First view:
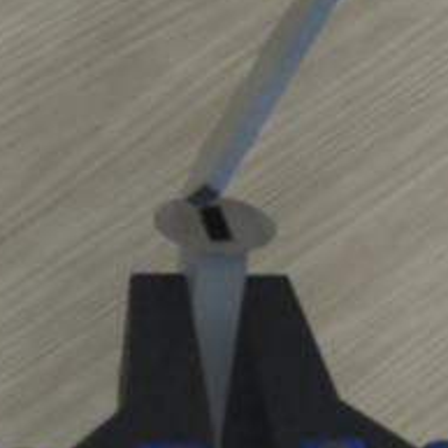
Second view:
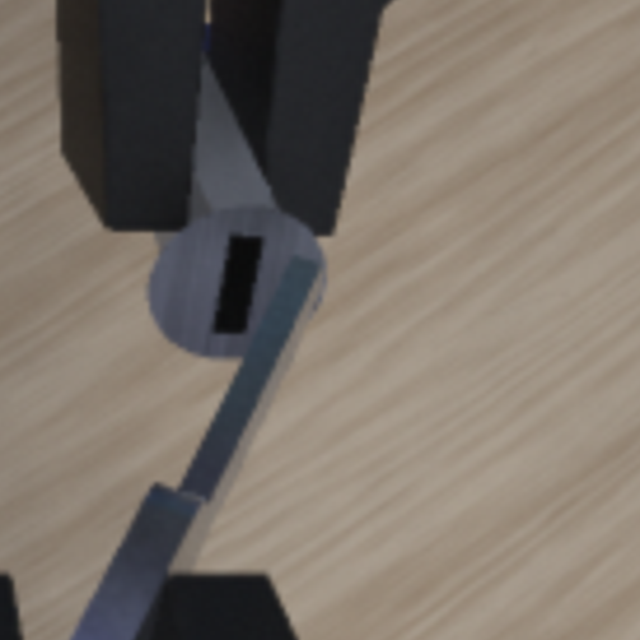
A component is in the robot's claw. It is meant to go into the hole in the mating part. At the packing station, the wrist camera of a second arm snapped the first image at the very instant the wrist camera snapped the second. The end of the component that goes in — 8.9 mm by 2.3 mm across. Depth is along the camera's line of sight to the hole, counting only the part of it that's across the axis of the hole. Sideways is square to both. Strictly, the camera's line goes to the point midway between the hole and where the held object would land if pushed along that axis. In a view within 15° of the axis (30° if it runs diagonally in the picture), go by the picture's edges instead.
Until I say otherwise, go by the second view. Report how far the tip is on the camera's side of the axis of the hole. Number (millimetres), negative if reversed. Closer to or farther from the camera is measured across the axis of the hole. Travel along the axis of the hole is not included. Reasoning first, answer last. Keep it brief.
The second view: tip at [309, 276], hole at [237, 284]
The first view: tip at [189, 202], hole at [214, 223]
Let g be the gap along the axis, d the offset away from the second view's camera, and s the offset to the right in the second view
s ≈ 5.5 mm
In the second view it looks 1.4 mm out along the axis: 0.59 g + 0.8 d - 0.02 s = 1.4
In the first view it looks 2.0 mm out along the axis: 0.9 g + 0.33 d - 0.3 s = 2.0
Solving: g = 4.6 mm, d = -1.5 mm
=> 1.5
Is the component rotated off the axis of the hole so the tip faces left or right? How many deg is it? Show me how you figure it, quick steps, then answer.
Tip at [309, 276]
30 mm back along its center line: [177, 549]
If it were straight, that would be at [418, 528]
The difference has a component of 233.2 px left
At about 14.77 px/mm, that's 233.2 / 14.77 = 15.8 mm
Its tail end leans asin(15.8 / 30) = 32° that way, so its tip points right
=> 32° right
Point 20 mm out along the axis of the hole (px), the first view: [230, 61]
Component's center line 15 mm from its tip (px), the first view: [258, 87]
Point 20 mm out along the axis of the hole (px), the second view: [297, 437]
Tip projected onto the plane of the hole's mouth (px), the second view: [294, 244]
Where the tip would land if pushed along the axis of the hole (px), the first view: [186, 238]
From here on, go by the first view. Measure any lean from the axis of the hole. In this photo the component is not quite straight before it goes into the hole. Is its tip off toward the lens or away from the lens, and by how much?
Toward the lens, 19°
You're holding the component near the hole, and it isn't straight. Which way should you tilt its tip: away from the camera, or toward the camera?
away
